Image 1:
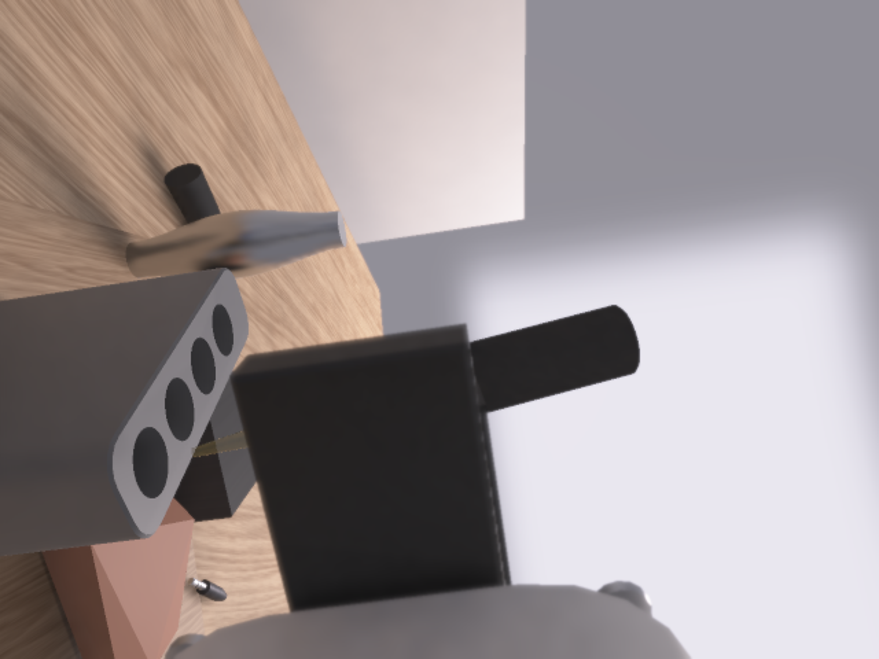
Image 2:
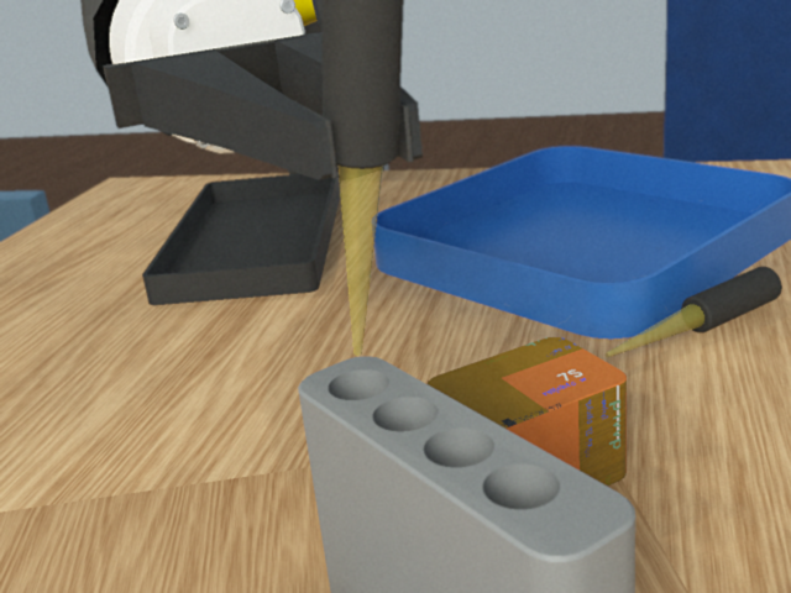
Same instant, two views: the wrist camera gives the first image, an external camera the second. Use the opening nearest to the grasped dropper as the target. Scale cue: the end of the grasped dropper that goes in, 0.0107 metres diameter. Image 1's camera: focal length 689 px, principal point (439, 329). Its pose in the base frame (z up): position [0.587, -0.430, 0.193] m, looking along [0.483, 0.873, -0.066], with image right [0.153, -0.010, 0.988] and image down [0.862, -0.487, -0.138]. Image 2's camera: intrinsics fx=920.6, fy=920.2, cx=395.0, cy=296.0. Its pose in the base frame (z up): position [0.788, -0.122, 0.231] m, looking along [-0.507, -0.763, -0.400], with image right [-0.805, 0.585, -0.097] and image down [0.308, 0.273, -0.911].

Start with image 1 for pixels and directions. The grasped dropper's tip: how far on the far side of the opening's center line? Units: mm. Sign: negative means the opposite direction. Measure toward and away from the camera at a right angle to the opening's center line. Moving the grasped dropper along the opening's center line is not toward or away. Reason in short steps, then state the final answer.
Image 1: tip at (193, 452), opening at (151, 462)
Image 2: tip at (357, 353), opening at (358, 384)
Let g be the gap along the axis, d the offset away from image 1's camera, and s the offset downward in image 1
s ≈ -0.9 mm
In image 1 it looks 8.9 mm out along the axis: 0.89 g + 0.46 d = 8.9
In image 2 it looks 8.0 mm out along the axis: 0.88 g - 0.48 d + 0.05 s = 8.0
Solving: g = 9.6 mm, d = 0.8 mm
So: +0.8
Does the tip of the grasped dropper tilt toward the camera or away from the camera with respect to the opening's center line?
toward
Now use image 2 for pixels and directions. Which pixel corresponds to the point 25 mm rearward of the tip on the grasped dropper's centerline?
(359, 268)
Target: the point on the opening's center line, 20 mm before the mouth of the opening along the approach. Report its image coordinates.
(349, 316)
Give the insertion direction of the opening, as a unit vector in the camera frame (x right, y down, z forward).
[0.10, 0.91, 0.40]
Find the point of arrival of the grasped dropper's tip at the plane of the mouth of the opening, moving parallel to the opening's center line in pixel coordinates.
(362, 385)
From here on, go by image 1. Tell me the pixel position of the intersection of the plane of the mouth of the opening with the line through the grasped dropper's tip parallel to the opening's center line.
(152, 458)
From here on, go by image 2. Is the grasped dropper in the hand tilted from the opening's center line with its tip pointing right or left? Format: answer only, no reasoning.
left
